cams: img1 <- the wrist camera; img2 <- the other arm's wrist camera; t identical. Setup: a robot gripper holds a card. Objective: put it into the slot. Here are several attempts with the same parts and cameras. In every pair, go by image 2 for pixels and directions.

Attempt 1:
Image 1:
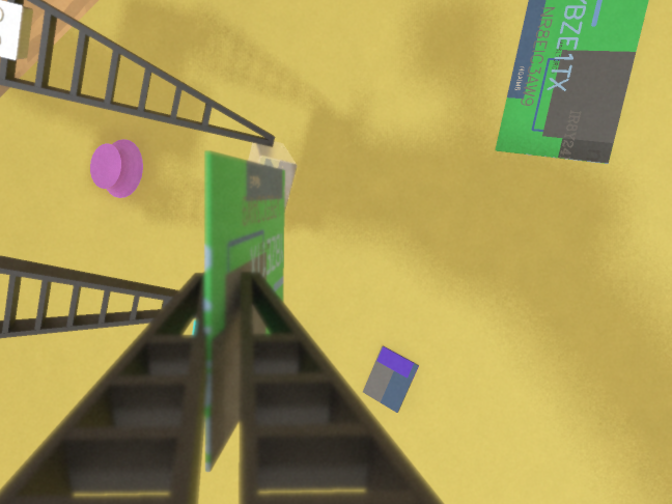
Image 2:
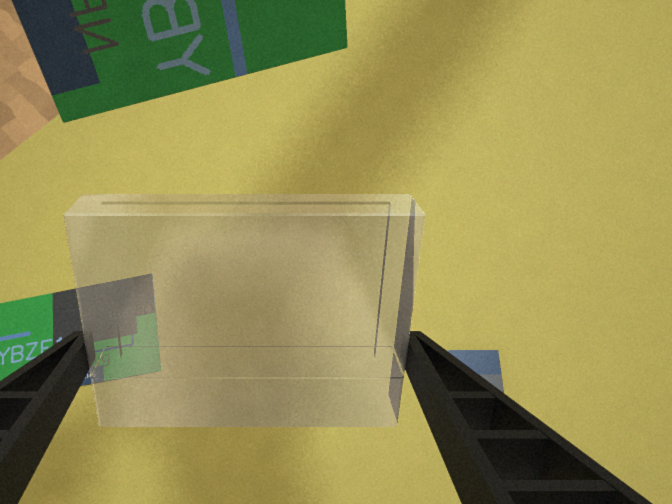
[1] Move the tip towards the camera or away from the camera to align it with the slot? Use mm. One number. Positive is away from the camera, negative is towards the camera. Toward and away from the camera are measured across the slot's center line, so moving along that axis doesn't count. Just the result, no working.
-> -6.6
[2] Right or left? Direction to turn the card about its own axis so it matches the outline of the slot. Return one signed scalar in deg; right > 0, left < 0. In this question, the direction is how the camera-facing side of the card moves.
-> -14
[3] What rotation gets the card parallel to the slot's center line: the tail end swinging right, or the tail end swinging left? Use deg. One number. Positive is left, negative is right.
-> -10
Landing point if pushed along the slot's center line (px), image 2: [213, 193]

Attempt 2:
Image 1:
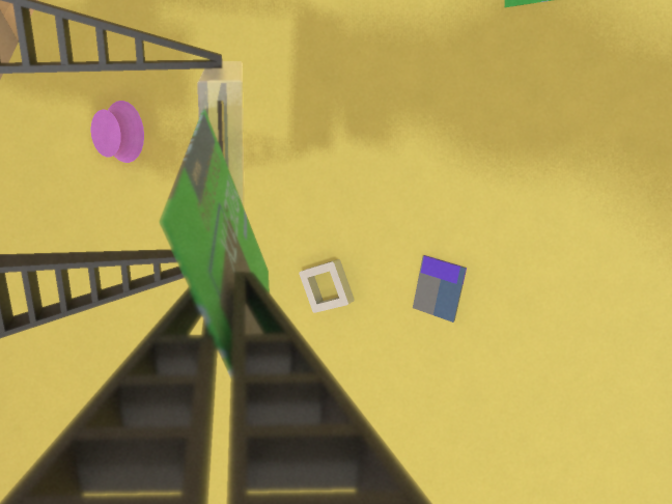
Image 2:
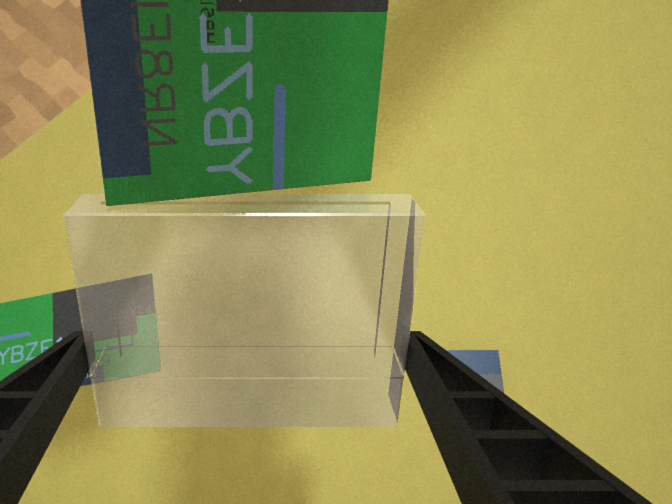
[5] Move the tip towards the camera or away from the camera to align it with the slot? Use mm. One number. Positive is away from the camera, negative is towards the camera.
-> -4.3
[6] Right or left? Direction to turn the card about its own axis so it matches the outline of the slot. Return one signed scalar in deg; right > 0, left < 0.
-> -20
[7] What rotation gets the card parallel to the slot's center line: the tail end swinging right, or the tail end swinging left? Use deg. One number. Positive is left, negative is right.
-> 1
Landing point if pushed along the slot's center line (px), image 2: [247, 196]
